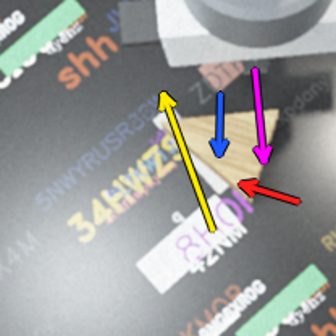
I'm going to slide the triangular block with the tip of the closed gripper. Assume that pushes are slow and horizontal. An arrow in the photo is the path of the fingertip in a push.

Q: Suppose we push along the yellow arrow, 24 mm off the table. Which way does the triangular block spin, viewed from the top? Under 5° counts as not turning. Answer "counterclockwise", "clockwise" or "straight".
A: clockwise
